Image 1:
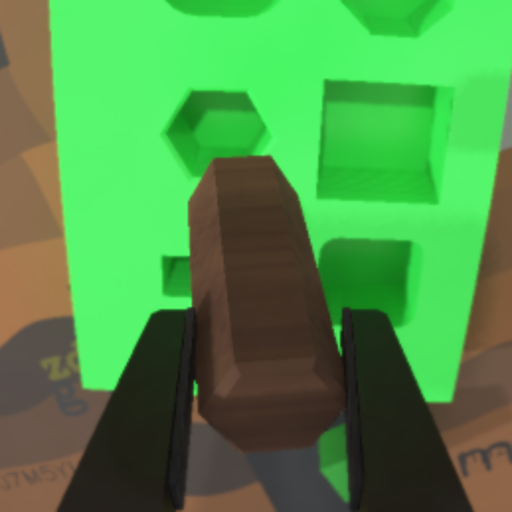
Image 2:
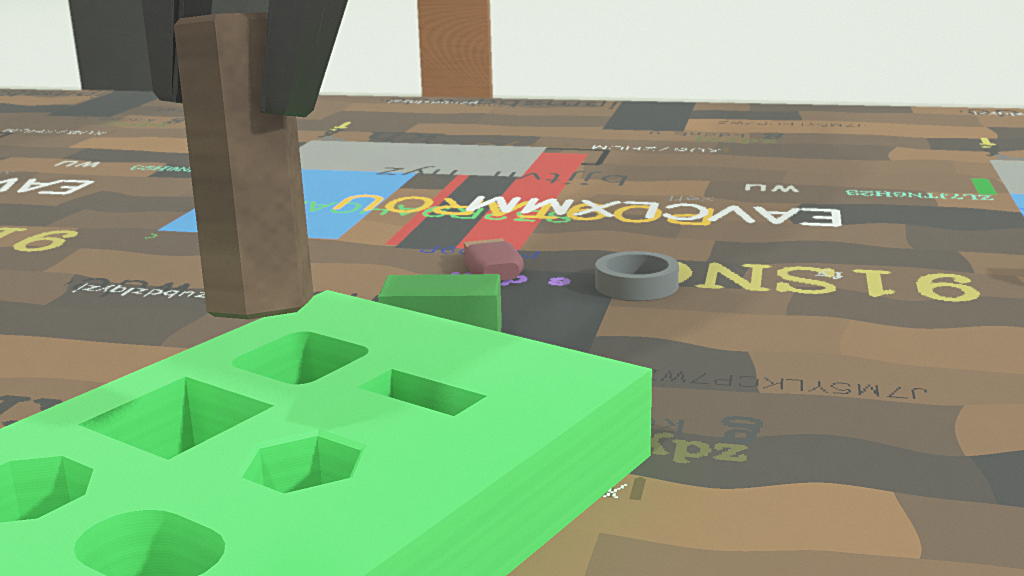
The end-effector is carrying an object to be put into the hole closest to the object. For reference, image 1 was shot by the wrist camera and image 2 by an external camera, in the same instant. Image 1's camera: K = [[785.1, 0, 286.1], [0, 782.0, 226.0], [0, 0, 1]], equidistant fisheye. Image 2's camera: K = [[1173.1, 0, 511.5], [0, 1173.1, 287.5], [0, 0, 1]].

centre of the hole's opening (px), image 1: [218, 136]
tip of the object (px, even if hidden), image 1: [242, 195]
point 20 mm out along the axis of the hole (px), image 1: [210, 172]
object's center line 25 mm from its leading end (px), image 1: [255, 276]
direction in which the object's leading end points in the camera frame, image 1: [-0.13, -0.56, 0.82]
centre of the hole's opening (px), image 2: [302, 459]
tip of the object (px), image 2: [261, 309]
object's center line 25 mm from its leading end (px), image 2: [248, 179]
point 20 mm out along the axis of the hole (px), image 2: [293, 367]
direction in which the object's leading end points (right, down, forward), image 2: [0.07, 0.98, 0.18]
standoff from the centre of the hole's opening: 30 mm
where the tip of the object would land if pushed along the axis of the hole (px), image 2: [276, 450]
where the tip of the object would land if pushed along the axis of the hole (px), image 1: [249, 137]

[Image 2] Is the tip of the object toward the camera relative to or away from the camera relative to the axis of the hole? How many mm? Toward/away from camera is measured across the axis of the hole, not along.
away, 5 mm

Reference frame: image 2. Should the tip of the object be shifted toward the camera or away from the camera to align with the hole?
toward

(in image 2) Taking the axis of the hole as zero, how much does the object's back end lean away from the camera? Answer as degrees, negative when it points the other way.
10

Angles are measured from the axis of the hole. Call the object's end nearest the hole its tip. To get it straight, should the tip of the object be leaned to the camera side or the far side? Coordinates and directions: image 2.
Lean it 10° to the far side.

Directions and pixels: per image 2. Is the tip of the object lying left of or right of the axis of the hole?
left

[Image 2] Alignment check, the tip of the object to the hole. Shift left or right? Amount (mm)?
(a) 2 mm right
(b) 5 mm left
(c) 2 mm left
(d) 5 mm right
d

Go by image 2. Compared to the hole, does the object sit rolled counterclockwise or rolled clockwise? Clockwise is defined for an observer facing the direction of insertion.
counterclockwise
